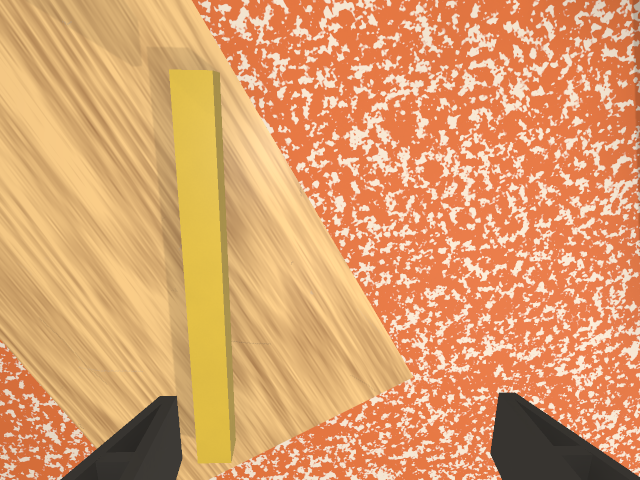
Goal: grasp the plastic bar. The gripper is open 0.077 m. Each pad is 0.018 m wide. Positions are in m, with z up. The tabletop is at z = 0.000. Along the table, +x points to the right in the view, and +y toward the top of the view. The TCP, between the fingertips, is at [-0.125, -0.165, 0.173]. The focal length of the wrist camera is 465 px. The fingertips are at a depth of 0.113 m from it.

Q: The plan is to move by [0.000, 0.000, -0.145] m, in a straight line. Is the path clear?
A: Yes

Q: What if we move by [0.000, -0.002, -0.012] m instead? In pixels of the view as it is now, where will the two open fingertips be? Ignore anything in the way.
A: [191, 402] and [476, 399]

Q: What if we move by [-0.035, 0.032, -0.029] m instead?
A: [69, 263] and [346, 263]

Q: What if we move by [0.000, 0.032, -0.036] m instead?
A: [201, 253] and [458, 253]

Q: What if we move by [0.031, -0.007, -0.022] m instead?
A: [306, 395] and [563, 392]

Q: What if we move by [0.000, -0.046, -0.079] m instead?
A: [236, 393] and [412, 391]

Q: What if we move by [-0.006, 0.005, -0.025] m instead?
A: [179, 354] and [442, 352]

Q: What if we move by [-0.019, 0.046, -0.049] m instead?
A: [146, 198] and [391, 199]
